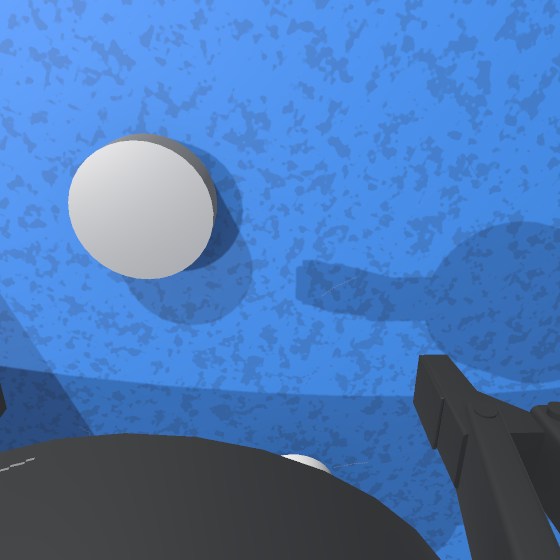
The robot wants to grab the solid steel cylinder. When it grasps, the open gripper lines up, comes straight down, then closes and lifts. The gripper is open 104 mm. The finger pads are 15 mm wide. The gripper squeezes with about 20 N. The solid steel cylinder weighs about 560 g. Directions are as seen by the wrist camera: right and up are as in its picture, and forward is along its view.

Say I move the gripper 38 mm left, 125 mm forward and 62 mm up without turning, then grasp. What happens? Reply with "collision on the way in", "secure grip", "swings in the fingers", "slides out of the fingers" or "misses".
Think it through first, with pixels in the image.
Open fingertips: [62, 207] and [273, 206]
Their height above the table: 4 mm
Way in: clear.
The fingers overlap it by 16 mm from their tips.
Width at the pads: 66 mm
Once gripped, the pads press on it head-on.
Weight: about 560 g
Center of mass: [146, 207], 2 mm horizontally from the middle of where it's gripped
The pads can hold that.
Answer: secure grip
